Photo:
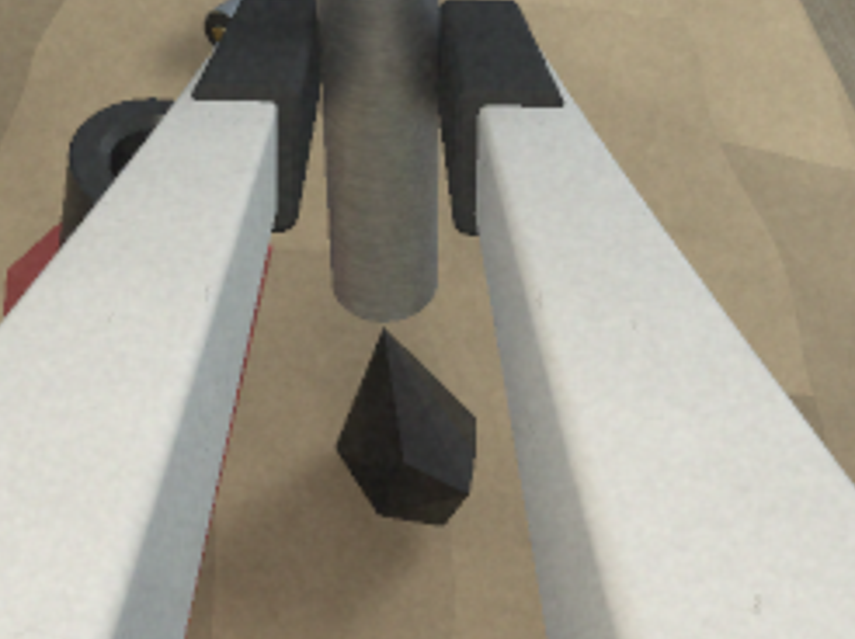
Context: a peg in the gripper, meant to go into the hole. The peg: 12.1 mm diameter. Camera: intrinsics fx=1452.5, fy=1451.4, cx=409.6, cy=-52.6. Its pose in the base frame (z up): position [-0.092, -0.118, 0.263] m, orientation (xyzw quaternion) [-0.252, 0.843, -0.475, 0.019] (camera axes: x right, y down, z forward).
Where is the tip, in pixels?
(385, 280)
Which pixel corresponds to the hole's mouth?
(160, 155)
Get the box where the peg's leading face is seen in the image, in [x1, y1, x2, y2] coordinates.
[331, 241, 437, 322]
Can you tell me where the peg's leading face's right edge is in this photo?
(438, 283)
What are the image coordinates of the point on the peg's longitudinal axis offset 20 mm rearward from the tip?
(381, 151)
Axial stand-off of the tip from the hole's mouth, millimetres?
7.8 mm
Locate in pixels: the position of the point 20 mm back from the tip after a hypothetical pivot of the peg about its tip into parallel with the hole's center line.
(422, 152)
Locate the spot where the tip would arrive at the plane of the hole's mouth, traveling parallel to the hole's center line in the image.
(371, 325)
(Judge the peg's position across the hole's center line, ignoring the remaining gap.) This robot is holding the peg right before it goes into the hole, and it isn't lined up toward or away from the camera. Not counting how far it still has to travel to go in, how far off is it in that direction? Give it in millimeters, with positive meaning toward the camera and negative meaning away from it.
+20.9 mm
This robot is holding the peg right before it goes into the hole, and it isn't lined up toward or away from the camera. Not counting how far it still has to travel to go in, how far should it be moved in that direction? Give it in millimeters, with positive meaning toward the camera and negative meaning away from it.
-20.9 mm
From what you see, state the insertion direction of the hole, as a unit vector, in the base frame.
[0.00, 0.00, -1.00]
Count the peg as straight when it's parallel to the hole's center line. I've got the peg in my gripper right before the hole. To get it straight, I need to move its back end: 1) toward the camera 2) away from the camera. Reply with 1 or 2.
2
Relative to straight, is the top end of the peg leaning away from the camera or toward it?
It leans 2.2 degrees toward the camera.
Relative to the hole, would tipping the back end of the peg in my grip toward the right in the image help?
Yes
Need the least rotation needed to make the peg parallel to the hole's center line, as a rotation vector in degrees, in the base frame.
[7, -10, 0]
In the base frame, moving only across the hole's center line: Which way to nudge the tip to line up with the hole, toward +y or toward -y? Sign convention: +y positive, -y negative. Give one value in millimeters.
-7.7
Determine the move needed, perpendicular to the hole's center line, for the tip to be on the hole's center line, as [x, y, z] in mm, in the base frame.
[35.4, -7.7, 0.0]
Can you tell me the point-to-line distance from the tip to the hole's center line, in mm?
36.2
